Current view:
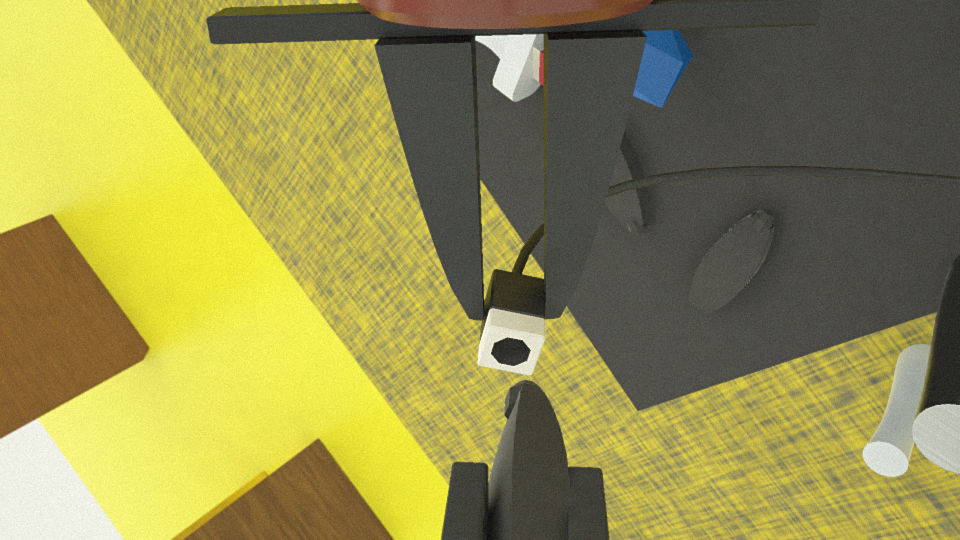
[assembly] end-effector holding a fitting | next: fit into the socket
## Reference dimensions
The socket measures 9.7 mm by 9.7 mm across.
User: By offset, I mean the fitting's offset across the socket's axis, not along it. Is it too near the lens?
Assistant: No
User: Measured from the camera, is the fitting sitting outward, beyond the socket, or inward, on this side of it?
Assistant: Outward
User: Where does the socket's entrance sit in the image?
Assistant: (510, 351)
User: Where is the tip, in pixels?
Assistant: (526, 387)
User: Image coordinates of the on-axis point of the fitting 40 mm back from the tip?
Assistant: (522, 531)
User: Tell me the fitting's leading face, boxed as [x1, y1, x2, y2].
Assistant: [516, 379, 536, 394]
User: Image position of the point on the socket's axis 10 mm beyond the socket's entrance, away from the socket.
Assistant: (509, 380)
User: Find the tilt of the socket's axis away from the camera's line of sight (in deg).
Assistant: 45 deg
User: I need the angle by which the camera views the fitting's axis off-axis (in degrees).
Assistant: 47 deg
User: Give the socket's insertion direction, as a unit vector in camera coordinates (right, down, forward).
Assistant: [0.07, -0.62, 0.78]
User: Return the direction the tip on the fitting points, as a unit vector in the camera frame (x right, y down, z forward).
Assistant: [0.07, -0.62, 0.78]
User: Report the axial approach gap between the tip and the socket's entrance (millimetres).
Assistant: 11.0 mm
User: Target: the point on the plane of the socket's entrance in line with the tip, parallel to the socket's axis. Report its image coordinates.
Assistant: (527, 355)
